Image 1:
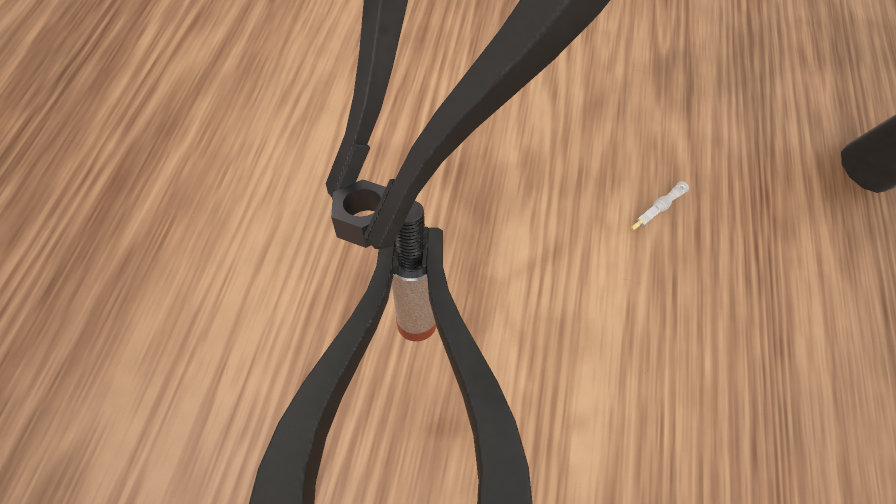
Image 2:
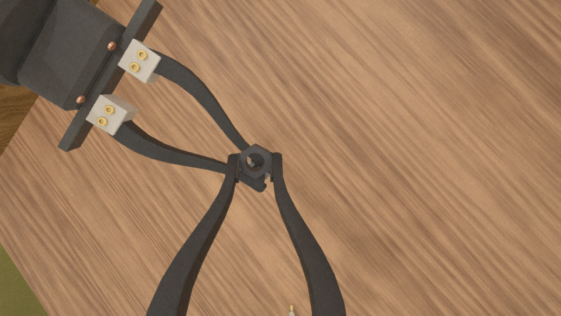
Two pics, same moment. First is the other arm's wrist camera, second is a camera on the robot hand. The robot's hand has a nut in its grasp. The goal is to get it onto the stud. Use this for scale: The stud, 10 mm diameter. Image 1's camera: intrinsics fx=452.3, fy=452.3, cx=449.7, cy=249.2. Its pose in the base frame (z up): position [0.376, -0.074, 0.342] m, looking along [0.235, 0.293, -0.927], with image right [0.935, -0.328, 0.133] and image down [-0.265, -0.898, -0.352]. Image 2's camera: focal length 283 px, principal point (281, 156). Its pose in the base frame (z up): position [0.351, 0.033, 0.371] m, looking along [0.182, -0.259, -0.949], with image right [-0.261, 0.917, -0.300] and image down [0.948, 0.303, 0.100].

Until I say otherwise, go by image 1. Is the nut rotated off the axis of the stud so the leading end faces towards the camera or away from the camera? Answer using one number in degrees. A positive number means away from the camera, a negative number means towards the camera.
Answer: 0.0

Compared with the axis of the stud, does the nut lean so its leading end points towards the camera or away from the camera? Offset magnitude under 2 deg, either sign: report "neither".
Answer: neither

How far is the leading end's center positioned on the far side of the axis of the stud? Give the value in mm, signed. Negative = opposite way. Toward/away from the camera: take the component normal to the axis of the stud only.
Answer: -5.5

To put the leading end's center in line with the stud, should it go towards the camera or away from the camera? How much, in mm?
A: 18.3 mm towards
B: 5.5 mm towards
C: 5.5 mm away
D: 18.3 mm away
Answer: C

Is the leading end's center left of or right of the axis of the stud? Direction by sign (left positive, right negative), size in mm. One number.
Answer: 12.4
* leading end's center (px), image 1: (366, 223)
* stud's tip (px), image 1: (407, 210)
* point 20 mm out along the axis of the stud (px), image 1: (403, 157)
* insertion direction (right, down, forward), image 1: [-0.02, 0.63, 0.77]
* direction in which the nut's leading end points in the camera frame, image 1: [-0.02, 0.63, 0.77]
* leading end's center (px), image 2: (256, 159)
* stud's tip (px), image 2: (256, 180)
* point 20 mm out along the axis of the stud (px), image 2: (253, 191)
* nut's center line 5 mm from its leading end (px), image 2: (255, 161)
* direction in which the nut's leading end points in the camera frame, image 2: [-0.03, -0.20, 0.98]
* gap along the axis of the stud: 2.3 mm
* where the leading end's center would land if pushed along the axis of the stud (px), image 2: (256, 158)
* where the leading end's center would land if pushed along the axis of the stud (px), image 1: (367, 229)
